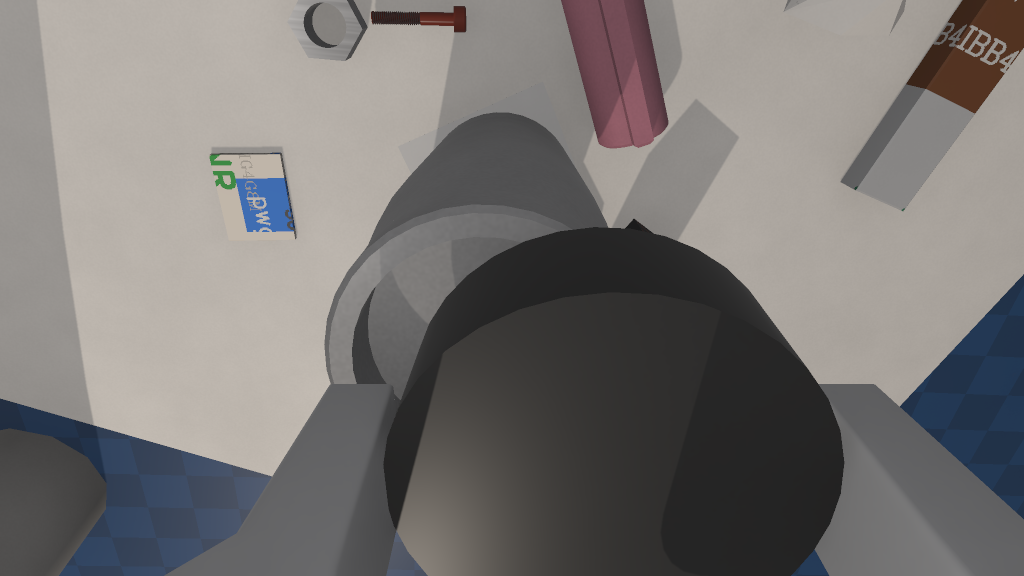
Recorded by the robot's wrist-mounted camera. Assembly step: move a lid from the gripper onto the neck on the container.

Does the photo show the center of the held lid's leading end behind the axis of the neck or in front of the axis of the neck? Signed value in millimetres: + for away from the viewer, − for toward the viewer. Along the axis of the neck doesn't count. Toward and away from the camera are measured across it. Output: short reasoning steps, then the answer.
Leading end at (593, 396), neck at (484, 364)
Gap along the axis ≈ 2.4 mm
Pushed straight on, it lands at (591, 388)
Its miss has a component of 32.0 px away from the viewer
Scale that way ≈ 5.97 px/mm
Offset = 32.0 / 5.97 = 5.4 mm
So: 5.4
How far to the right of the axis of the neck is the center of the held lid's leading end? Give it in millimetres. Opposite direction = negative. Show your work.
Leading end at (593, 396), neck at (484, 364)
Gap along the axis ≈ 2.4 mm
Pushed straight on, it lands at (591, 388)
Its miss has a component of 104.6 px to the right
Scale that way ≈ 6.77 px/mm
Offset = 104.6 / 6.77 = 15.5 mm
So: 15.5
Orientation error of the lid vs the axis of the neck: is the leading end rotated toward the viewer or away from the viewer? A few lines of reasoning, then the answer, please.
If it were straight, the lid would be seen about 32° from end-on
It's seen about 36° from end-on
Its rear end leans 36 - 32 = 4° away from the viewer, so its leading end points toward the viewer
So: Toward
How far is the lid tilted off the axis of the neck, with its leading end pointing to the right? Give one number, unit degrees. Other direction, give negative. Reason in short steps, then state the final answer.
Leading end at (593, 396)
10 mm back along its center line: (599, 442)
If it were straight, that would be at (603, 437)
The difference has a component of 4.0 px to the left
At about 7.76 px/mm, that's 4.0 / 7.76 = 0.5 mm
Its rear end leans asin(0.5 / 10) = 3° that way, so its leading end points to the right
So: 3
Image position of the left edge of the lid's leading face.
(417, 405)
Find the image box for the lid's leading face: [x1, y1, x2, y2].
[416, 226, 778, 527]
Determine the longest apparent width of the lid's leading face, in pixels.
364
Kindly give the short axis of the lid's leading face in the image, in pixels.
299
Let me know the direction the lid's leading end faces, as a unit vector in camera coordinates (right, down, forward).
[0.05, -0.42, 0.90]
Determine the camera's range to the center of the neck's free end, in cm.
8.7 cm
